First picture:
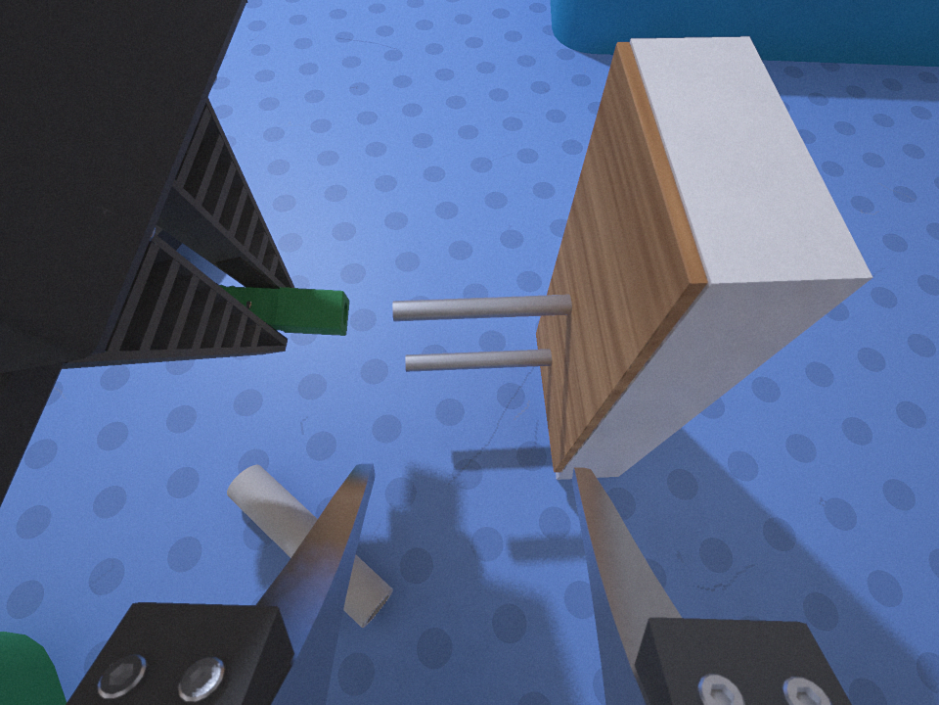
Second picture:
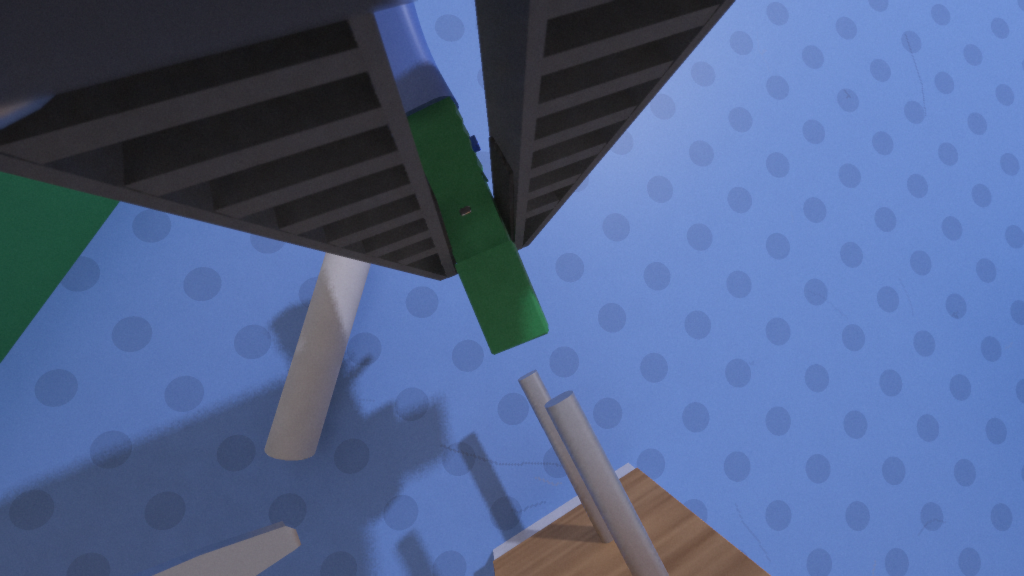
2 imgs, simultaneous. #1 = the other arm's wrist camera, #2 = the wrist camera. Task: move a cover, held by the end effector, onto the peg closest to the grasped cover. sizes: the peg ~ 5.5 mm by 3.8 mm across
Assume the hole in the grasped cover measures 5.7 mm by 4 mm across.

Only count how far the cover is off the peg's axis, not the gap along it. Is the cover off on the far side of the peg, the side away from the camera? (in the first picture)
No
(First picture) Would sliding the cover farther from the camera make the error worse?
No
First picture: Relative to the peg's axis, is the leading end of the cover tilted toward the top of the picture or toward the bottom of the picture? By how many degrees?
Down, 5°
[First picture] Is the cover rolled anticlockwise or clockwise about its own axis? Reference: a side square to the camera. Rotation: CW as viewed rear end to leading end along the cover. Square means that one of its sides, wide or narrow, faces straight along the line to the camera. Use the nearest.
Anticlockwise
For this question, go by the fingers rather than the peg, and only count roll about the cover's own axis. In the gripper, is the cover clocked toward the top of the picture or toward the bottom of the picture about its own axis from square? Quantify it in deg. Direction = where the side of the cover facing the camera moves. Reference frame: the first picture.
Down, 15°
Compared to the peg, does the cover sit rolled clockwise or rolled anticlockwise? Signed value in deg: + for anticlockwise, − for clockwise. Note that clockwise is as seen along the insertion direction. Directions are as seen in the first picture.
-15
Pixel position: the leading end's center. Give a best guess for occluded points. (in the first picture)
(345, 313)
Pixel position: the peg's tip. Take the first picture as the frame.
(393, 311)
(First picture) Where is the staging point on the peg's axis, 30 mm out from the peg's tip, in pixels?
(272, 315)
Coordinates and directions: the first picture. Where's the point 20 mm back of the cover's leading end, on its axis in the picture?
(263, 309)
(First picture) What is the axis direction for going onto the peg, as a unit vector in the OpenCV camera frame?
[1.00, -0.04, 0.04]
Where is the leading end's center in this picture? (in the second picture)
(522, 340)
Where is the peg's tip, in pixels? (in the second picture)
(558, 398)
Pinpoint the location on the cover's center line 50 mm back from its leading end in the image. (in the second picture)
(403, 55)
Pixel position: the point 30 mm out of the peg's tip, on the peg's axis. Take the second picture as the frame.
(476, 240)
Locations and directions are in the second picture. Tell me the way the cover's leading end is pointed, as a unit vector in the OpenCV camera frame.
[0.38, 0.92, 0.02]
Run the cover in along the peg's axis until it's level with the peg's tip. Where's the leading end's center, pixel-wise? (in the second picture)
(555, 403)
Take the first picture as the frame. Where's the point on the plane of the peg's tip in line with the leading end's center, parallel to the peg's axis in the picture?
(392, 312)
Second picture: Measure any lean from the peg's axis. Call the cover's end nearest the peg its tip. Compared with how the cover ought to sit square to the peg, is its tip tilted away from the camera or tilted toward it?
Away from the camera
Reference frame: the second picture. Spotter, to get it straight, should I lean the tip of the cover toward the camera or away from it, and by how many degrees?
Toward the camera, 2°
